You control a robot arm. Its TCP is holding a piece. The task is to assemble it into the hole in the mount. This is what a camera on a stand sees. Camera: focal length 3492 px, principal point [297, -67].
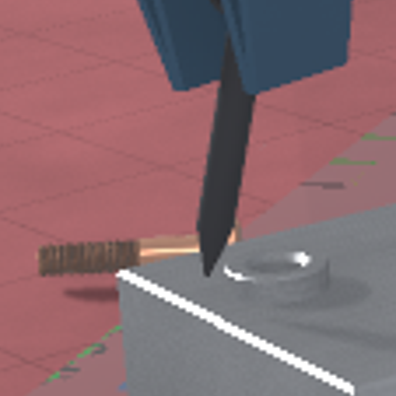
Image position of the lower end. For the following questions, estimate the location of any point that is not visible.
[207, 275]
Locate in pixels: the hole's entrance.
[276, 262]
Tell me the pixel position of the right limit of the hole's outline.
[303, 260]
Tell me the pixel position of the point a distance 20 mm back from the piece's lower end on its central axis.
[227, 153]
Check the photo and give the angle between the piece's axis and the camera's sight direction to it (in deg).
59°
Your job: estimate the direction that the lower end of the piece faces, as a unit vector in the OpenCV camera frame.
[-0.15, 0.89, 0.43]
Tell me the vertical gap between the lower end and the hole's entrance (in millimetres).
1.4 mm
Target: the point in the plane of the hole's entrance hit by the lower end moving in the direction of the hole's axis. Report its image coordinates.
[207, 284]
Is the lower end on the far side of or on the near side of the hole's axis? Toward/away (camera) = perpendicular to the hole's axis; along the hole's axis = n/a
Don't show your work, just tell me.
near side
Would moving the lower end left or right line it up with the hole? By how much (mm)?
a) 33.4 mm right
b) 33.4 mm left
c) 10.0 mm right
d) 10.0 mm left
c
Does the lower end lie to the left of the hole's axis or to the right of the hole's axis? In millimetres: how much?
left, 10.0 mm
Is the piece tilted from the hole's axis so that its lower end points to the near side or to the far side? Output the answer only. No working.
far side
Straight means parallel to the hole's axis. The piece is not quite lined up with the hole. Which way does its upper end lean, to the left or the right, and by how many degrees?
To the right, 12°
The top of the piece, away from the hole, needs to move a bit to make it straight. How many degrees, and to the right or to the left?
12° to the left
